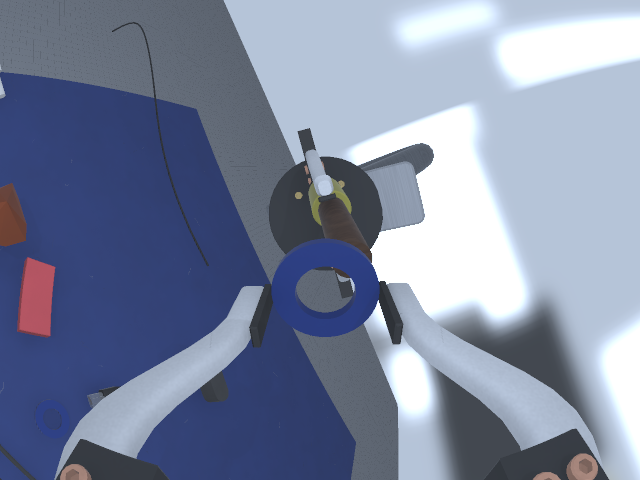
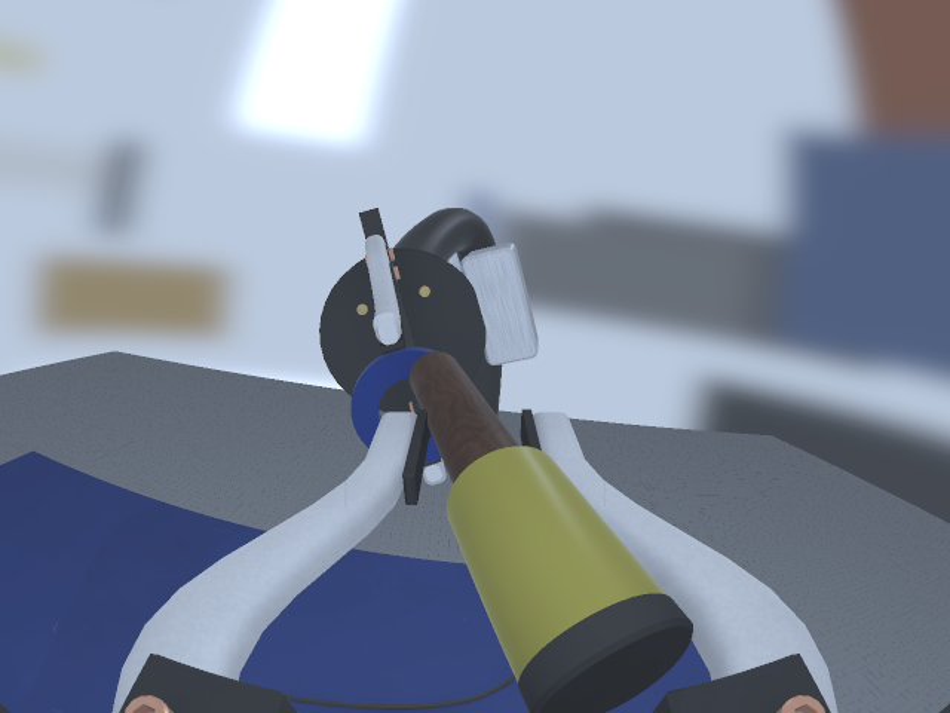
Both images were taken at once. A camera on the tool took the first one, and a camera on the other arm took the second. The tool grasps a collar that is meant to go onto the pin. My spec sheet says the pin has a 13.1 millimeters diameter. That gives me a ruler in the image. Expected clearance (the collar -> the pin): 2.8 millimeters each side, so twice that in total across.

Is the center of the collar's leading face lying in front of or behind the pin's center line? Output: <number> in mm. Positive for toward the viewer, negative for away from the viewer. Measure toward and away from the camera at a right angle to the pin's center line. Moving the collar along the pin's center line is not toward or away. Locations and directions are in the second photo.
-7.9

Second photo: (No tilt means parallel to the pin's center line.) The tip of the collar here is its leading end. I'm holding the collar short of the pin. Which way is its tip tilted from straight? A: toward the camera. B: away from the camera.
A

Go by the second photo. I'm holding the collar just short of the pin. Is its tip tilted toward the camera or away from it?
Toward the camera.

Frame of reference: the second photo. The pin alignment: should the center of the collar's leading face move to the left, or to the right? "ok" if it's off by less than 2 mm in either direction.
right
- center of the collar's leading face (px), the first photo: (325, 287)
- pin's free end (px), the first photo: (352, 260)
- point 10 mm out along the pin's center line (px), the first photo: (358, 276)
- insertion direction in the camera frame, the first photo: [-0.09, -0.41, 0.91]
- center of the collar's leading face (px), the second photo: (413, 411)
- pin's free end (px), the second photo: (435, 375)
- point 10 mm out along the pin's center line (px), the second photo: (427, 362)
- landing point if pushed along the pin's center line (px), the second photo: (414, 415)
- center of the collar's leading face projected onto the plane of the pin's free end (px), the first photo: (324, 283)

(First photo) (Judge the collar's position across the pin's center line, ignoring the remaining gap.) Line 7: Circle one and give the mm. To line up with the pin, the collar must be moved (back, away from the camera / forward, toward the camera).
Forward, toward the camera, 5.6 mm

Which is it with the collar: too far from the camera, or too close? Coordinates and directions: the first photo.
Too far from the camera, 5.6 mm.

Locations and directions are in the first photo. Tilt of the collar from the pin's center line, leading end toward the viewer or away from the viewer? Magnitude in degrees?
away, 7 degrees

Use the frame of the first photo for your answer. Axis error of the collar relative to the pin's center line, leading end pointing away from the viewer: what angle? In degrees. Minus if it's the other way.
7

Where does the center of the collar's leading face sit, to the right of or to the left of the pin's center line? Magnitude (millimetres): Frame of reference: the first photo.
left, 10.6 mm

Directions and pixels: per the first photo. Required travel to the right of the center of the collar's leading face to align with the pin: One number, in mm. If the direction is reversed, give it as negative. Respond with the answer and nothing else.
10.6
